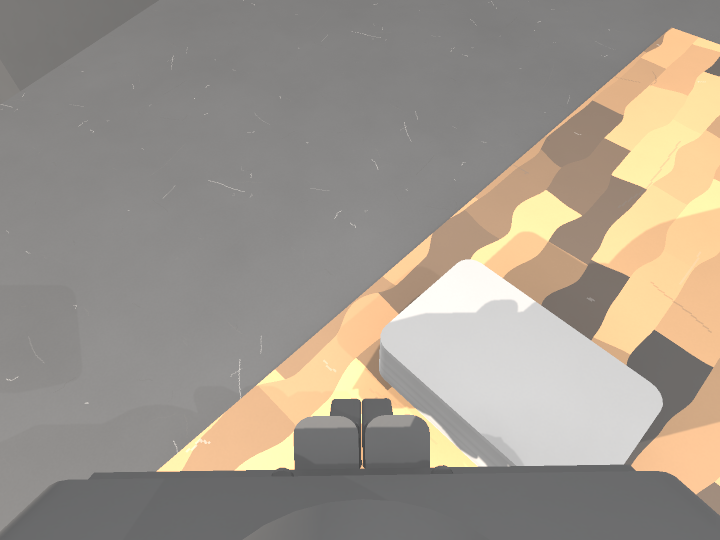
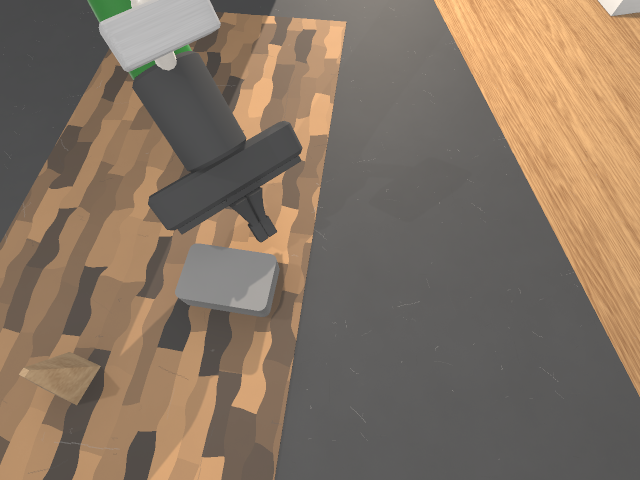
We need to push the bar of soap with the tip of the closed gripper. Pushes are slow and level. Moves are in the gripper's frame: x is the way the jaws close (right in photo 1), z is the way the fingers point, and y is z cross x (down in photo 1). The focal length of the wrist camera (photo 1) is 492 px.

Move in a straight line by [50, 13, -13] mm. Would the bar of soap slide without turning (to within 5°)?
No.
